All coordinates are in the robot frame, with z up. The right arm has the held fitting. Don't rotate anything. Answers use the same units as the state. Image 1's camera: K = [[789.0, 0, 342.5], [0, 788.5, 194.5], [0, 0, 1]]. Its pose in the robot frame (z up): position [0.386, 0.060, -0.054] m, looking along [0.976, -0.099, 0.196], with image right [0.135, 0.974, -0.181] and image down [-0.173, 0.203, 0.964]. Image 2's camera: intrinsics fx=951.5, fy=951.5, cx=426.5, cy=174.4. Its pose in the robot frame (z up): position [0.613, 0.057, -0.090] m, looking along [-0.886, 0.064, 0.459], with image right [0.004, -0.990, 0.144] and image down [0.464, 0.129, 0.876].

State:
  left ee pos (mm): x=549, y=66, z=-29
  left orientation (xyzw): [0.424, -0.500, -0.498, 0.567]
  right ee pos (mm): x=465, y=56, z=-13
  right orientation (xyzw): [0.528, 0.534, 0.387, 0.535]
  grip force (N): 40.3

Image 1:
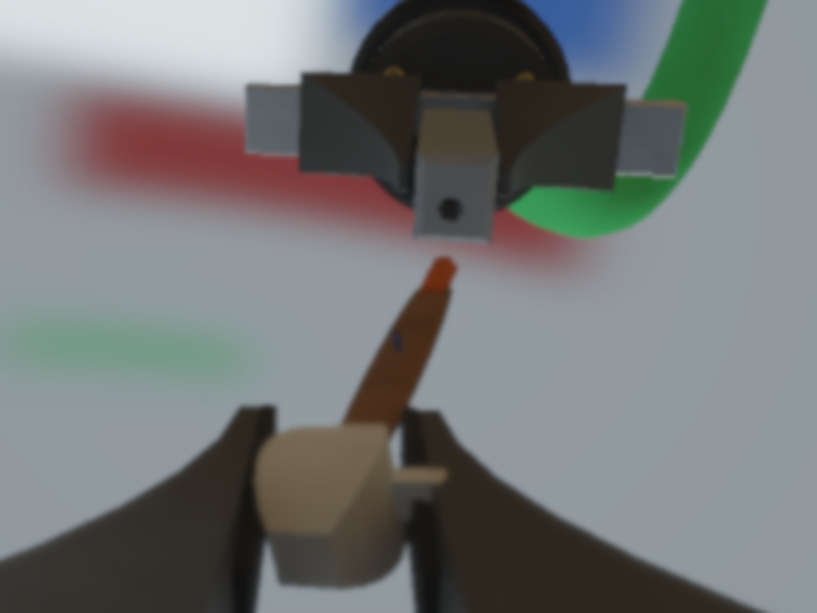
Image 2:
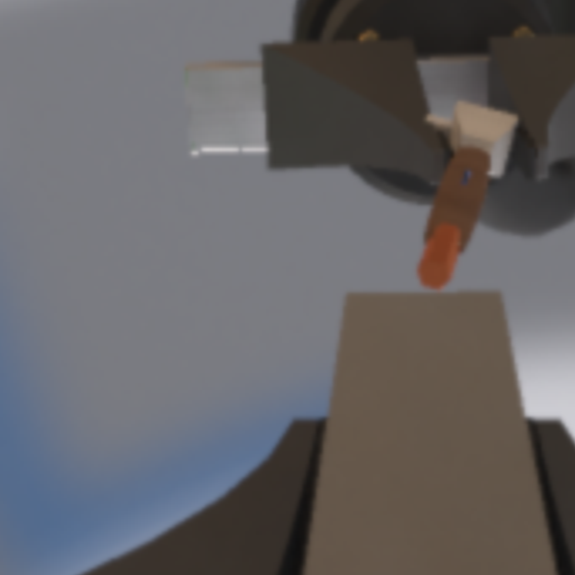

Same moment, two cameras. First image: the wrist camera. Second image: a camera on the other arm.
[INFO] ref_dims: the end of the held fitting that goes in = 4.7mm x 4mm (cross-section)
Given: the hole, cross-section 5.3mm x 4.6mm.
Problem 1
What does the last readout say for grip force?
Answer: 40.3 N
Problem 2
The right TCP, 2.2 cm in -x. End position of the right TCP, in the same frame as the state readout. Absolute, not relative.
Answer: x=443, y=56, z=-13
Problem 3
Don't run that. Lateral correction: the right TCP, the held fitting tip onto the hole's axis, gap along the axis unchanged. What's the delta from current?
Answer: x=0, y=1, z=-1
